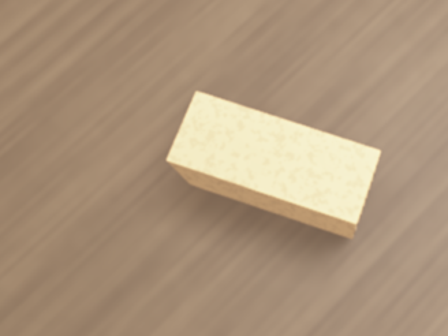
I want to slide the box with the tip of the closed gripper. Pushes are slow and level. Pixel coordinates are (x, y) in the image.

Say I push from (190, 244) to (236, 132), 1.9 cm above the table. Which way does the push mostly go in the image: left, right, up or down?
up

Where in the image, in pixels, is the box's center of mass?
(278, 168)

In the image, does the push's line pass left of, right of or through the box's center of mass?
Left of it

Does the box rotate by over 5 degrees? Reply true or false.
true
